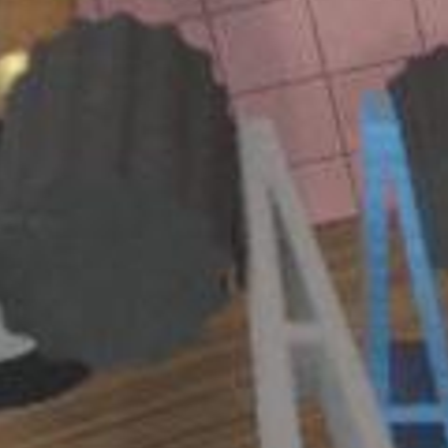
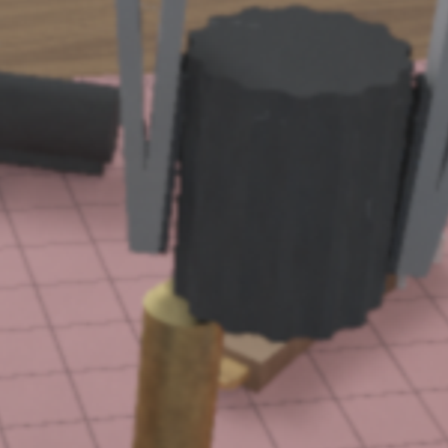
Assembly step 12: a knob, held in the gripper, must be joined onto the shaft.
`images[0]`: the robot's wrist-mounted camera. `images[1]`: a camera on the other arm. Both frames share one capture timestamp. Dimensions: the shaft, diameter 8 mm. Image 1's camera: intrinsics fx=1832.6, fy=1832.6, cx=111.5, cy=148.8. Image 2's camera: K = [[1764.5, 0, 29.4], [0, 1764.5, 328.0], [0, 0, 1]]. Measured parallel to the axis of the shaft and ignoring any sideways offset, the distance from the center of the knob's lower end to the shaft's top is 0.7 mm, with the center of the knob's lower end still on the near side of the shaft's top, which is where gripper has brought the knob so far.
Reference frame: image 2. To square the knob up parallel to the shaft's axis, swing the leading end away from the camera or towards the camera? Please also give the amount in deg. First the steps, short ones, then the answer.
If it were straight, the knob would be seen about 59° from end-on
It's seen about 59° from end-on
Its rear end leans 59 - 59 = 0°
Answer: 0 degrees
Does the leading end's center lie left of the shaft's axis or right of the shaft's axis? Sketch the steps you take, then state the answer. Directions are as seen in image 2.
Leading end at (276, 286), shaft at (187, 287)
Gap along the axis ≈ 0.7 mm
Pushed straight on, it lands at (275, 292)
Its miss has a component of 88.4 px right
Scale that way ≈ 10.72 px/mm
Offset = 88.4 / 10.72 = 8.2 mm
Answer: right
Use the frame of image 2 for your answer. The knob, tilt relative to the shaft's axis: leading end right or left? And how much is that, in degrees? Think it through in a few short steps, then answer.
Leading end at (276, 286)
20 mm back along its center line: (295, 90)
If it were straight, that would be at (301, 91)
The difference has a component of 6.4 px left
At about 11.53 px/mm, that's 6.4 / 11.53 = 0.6 mm
Its rear end leans asin(0.6 / 20) = 2° that way, so its leading end points right
Answer: right, 2 degrees
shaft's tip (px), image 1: (26, 102)
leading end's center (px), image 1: (119, 107)
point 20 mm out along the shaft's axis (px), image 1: (11, 239)
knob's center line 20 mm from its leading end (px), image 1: (107, 244)
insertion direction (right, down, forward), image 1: [0.02, -0.57, 0.82]
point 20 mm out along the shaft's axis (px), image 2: (206, 92)
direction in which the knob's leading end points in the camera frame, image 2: [-0.01, 0.84, 0.54]
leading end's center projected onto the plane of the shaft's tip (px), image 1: (119, 103)
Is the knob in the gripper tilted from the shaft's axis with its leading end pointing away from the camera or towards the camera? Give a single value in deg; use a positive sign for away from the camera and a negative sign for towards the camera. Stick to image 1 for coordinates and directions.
0
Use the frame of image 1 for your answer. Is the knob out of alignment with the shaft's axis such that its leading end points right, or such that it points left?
right
